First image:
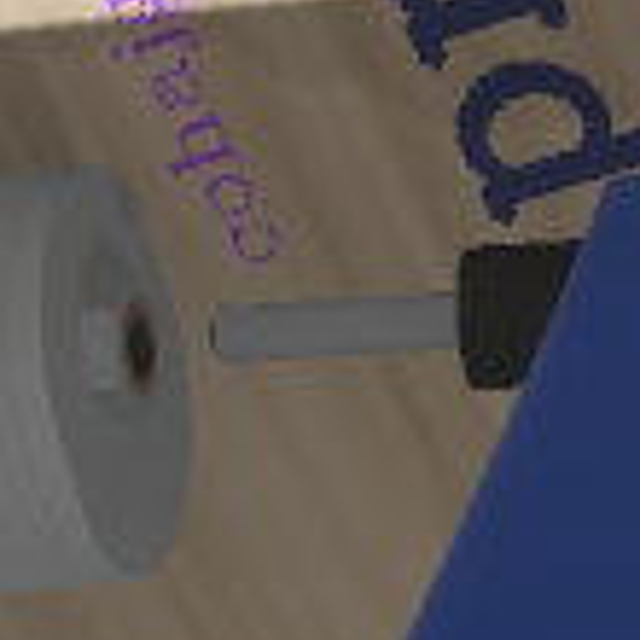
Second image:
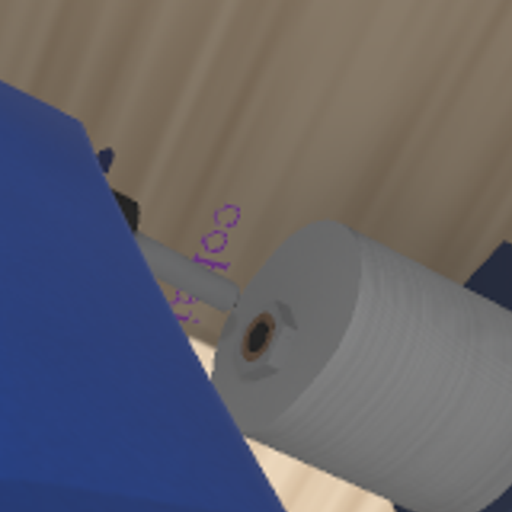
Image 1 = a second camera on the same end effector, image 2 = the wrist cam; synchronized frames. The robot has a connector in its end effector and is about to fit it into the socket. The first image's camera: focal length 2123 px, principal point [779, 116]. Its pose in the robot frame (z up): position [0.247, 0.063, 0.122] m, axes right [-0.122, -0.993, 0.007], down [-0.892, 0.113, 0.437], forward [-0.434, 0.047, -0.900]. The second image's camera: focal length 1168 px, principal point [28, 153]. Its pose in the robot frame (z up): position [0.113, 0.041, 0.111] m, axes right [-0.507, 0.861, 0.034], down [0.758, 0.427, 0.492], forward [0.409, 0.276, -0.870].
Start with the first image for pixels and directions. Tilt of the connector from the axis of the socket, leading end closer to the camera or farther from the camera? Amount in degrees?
1° closer
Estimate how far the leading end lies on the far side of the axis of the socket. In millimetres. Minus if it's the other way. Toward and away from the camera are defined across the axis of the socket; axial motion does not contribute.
3.4
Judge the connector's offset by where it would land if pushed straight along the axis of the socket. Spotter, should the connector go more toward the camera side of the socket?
Yes
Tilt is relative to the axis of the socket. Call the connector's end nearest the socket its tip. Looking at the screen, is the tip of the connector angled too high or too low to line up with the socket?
Too high
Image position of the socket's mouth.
[139, 346]
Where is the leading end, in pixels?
[216, 335]
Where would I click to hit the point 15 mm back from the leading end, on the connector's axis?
[428, 321]
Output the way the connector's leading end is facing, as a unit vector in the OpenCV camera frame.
[-1.00, 0.07, 0.04]
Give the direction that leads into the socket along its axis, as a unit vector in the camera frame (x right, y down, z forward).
[-0.99, 0.11, 0.05]
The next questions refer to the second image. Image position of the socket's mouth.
[258, 336]
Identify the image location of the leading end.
[232, 299]
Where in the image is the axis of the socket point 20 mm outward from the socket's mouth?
[122, 272]
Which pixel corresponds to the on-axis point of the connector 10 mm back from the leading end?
[168, 265]
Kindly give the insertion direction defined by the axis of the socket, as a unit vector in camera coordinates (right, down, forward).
[0.86, 0.43, 0.28]
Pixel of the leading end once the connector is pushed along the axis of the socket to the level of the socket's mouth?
[260, 313]
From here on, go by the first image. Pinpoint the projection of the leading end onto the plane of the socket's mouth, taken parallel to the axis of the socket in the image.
[156, 341]
